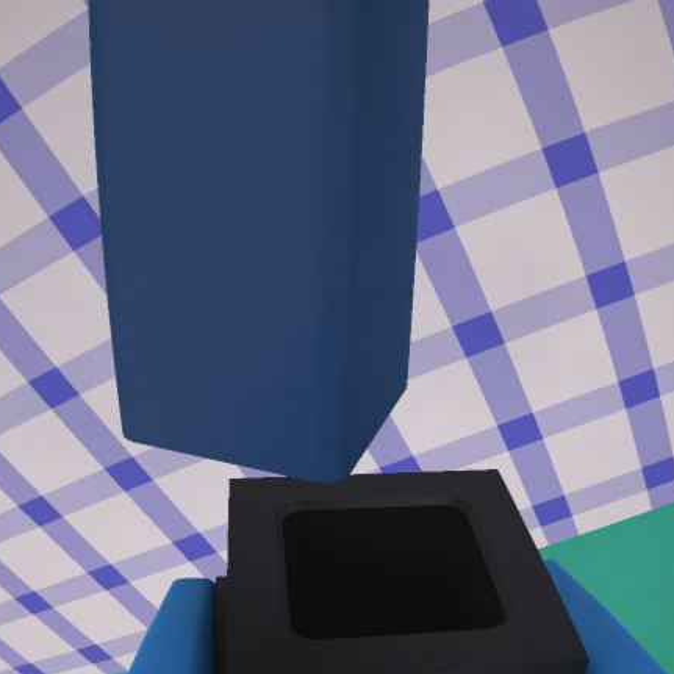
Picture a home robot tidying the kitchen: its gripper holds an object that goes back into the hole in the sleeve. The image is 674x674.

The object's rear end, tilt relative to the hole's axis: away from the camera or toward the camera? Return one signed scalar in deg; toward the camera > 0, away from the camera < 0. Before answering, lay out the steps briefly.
Tip at (271, 405)
20 mm back along its center line: (268, 149)
If it were straight, that would be at (268, 149)
The difference has a component of 0.0 px toward the camera
At about 2.54 px/mm, that's 0.0 / 2.54 = 0.0 mm
Its rear end leans asin(0.0 / 20) = 0° that way
So: 0

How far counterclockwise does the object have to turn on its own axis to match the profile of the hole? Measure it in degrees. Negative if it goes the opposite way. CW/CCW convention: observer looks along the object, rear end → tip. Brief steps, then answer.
Across its tip, its midline runs from (172, 387) to (381, 426)
Matched to the hole, that would run from (157, 409) to (385, 402)
So it's rolled about 26° clockwise
So: 26

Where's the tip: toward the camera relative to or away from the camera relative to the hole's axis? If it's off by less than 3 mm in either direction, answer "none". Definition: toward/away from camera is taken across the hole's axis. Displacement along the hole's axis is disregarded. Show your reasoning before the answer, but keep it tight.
Tip at (271, 405), hole at (387, 558)
Gap along the axis ≈ 15.8 mm
Pushed straight in, it lands at (275, 563)
Its miss has a component of 7.5 px toward the camera
Scale that way ≈ 6.95 px/mm
Offset = 7.5 / 6.95 = 1.1 mm
So: none

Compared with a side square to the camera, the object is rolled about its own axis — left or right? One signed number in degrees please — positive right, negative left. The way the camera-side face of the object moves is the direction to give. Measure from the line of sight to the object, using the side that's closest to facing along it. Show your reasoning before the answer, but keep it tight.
Across its tip, its midline runs from (172, 387) to (381, 426)
Square to the camera, that would run from (157, 408) to (385, 403)
So it's rolled about 25° left
So: -25

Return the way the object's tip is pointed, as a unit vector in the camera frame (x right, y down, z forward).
[-0.02, 0.85, 0.53]

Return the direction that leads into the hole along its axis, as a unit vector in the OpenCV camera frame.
[-0.02, 0.85, 0.53]
